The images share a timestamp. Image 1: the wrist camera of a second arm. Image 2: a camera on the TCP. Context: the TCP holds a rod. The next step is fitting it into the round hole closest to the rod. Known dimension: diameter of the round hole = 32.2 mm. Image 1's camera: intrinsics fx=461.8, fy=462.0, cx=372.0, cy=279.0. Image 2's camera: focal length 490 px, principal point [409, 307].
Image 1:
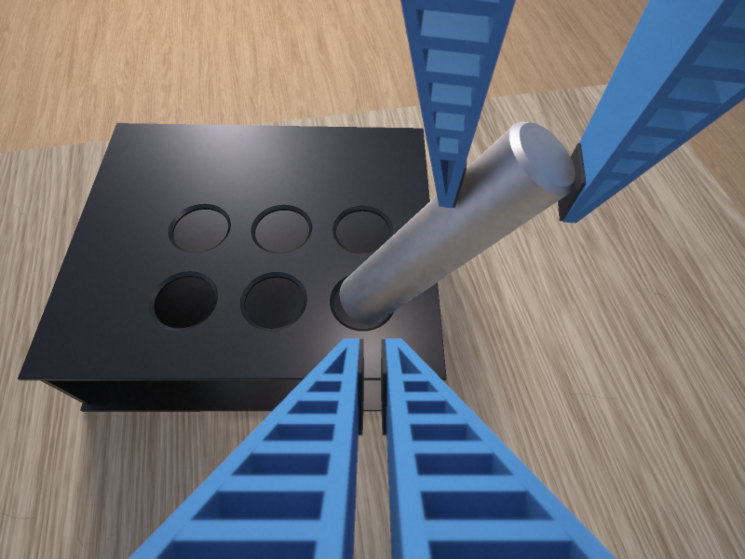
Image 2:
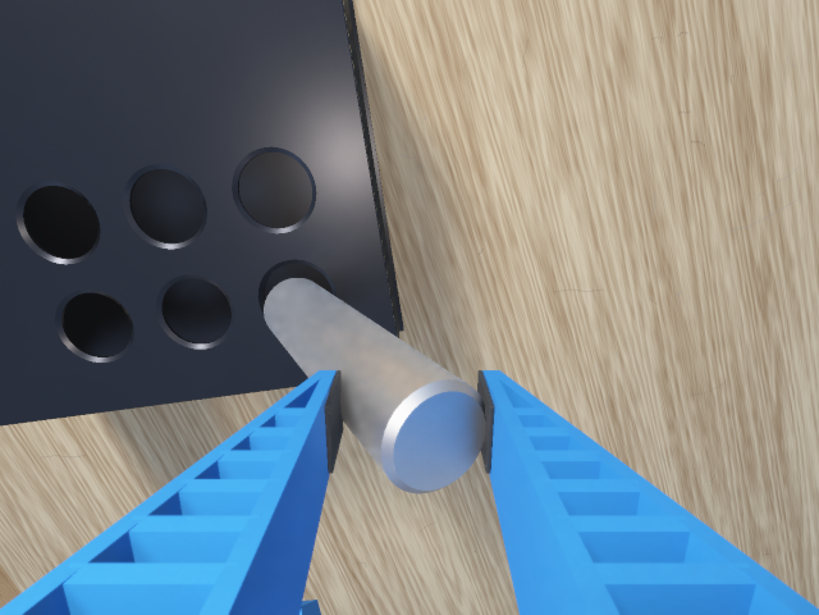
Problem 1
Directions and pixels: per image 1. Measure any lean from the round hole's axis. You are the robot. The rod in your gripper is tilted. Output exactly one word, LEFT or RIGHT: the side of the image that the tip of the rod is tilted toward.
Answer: LEFT

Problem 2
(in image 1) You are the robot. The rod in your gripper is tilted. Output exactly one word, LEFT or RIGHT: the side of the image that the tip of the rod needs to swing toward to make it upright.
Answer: RIGHT

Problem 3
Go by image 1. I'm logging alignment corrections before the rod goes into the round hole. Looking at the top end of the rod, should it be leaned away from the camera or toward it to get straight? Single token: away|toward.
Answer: away

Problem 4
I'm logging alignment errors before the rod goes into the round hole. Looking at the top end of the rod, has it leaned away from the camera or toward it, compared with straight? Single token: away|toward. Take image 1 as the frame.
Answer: toward

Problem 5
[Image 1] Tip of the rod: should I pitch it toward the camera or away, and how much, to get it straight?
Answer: Toward, 2°

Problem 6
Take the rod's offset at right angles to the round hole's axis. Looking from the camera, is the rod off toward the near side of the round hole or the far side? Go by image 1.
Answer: Near side

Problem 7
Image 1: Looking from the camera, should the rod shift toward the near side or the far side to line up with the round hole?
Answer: Far side
